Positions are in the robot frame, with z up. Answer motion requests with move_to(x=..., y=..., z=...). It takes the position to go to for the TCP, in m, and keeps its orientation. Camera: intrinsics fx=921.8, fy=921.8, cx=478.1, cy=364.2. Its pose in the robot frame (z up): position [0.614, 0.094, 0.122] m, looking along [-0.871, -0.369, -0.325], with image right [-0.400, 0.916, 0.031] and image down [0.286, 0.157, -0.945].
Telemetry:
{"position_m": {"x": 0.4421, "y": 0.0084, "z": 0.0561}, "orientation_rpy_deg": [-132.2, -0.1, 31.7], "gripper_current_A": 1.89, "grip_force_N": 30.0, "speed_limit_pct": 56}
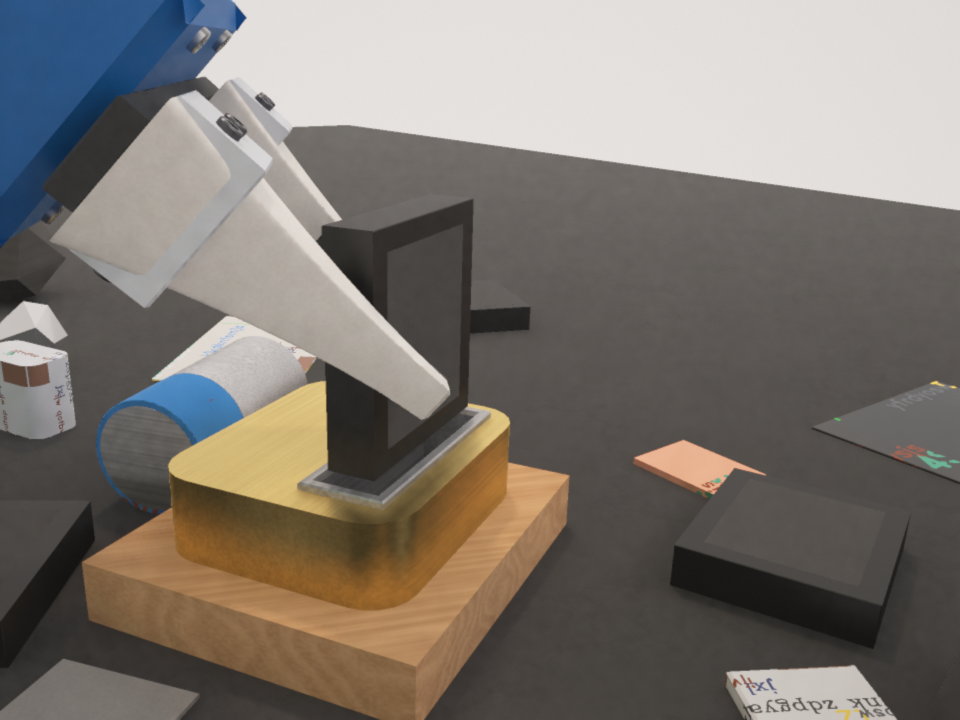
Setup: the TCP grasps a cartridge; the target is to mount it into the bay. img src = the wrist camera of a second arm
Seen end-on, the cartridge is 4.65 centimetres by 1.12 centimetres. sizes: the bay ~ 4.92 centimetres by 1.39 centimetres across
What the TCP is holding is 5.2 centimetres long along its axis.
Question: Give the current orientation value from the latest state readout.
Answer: [-132.2, -0.1, 31.7]

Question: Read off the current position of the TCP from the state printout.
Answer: {"x": 0.4421, "y": 0.0084, "z": 0.0561}

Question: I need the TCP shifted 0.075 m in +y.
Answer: move_to(x=0.4421, y=0.0834, z=0.0561)

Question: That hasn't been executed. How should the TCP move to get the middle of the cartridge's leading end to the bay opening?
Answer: move_to(x=0.4421, y=0.0083, z=0.0544)
